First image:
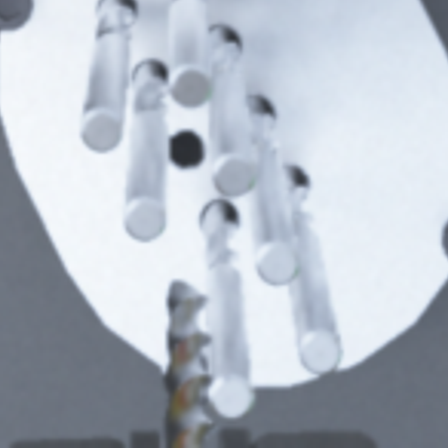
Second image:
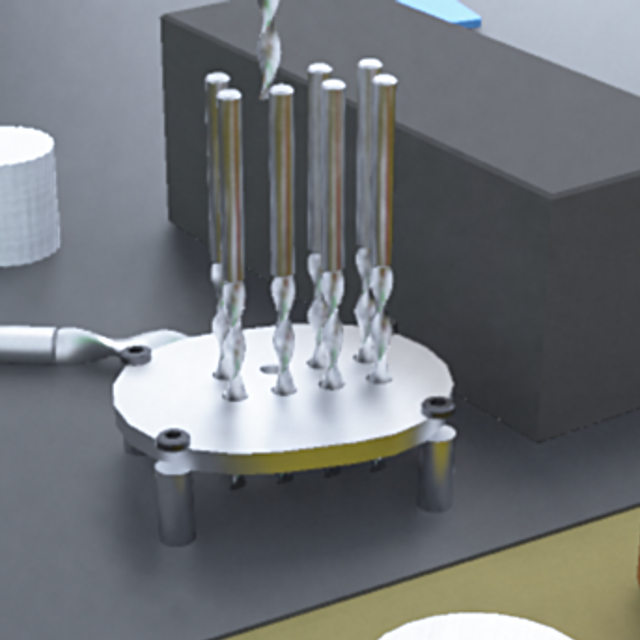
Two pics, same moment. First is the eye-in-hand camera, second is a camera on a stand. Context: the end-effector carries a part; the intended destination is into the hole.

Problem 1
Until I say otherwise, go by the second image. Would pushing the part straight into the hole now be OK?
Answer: Yes. It's lined up and straight, so push it straight in.
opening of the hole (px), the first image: (185, 150)
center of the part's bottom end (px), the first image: (188, 294)
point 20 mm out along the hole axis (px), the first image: (186, 214)
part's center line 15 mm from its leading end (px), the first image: (189, 368)
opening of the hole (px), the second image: (272, 369)
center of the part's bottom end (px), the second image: (268, 96)
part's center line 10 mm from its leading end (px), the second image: (268, 22)
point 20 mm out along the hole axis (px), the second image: (270, 237)
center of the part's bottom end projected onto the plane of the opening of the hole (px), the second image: (272, 369)
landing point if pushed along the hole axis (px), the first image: (185, 149)
